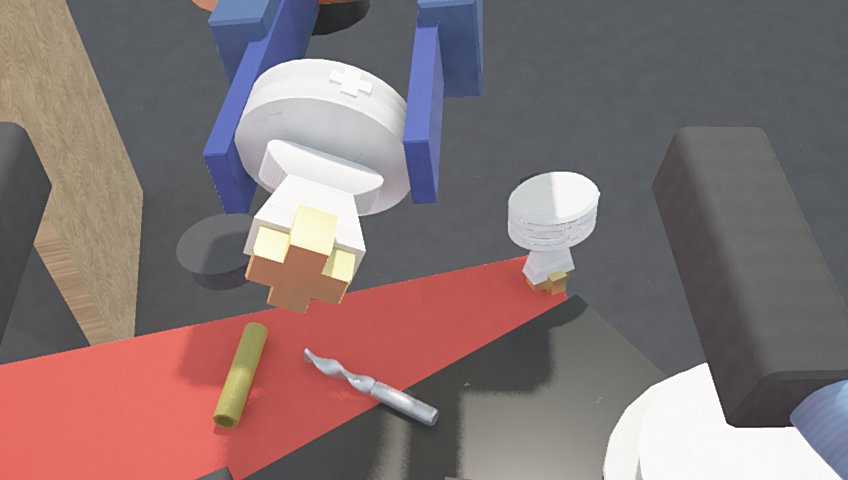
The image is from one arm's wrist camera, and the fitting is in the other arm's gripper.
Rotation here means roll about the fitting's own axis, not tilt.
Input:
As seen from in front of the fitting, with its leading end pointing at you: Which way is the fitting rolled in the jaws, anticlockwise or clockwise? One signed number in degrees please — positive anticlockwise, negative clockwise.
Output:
-28
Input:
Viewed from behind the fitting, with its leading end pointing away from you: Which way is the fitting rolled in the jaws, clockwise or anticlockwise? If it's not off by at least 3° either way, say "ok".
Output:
Anticlockwise
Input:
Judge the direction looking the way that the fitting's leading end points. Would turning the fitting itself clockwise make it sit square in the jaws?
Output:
Yes
